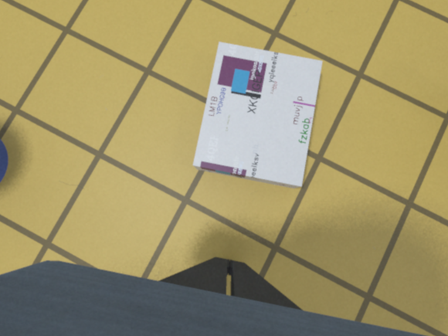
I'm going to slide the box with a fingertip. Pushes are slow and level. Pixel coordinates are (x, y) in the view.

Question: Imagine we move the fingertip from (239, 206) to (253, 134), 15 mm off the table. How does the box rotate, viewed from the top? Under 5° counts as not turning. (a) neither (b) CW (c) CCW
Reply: a

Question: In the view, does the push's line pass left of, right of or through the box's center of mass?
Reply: Through it

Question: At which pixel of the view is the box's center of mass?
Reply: (257, 117)

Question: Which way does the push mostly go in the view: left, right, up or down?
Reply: up
